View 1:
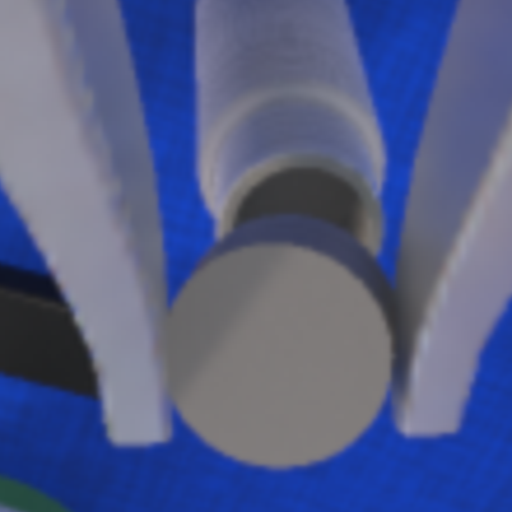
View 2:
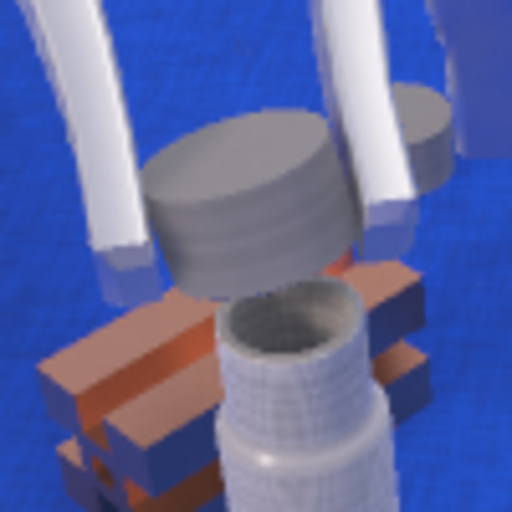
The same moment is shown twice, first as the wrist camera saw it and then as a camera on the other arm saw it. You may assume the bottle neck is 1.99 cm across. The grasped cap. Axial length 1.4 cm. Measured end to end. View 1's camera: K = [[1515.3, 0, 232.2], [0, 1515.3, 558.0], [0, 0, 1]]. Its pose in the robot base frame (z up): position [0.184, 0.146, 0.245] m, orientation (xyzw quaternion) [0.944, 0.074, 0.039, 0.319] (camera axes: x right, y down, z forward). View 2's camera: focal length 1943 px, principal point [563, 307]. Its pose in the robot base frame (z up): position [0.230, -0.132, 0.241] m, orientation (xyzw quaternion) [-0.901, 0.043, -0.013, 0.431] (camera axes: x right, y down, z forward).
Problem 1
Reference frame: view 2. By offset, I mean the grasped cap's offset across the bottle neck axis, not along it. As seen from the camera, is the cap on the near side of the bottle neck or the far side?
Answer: near
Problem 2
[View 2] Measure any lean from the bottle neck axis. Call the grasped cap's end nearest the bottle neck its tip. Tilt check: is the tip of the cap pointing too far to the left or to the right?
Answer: right
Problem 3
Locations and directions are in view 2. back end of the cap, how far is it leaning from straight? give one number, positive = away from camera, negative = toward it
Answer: +12°
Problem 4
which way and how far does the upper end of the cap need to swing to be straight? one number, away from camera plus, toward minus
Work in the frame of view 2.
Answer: -12°
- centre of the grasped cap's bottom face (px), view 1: [289, 321]
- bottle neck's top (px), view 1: [301, 231]
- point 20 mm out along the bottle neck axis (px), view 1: [312, 312]
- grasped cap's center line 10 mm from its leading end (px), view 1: [279, 348]
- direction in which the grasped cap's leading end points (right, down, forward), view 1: [0.14, -0.42, 0.90]
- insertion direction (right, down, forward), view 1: [-0.03, -0.61, 0.79]
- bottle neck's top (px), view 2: [289, 314]
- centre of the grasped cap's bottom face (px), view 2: [266, 251]
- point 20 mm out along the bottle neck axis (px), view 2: [273, 191]
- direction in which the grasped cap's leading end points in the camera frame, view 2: [0.22, 0.85, 0.48]
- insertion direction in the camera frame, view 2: [0.01, 0.78, 0.63]
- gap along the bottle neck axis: 14.0 mm
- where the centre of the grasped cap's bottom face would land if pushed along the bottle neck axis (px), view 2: [278, 337]
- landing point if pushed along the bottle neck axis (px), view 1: [282, 265]
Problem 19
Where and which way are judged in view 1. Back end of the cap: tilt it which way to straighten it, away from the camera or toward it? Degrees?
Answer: Away from the camera, 14°
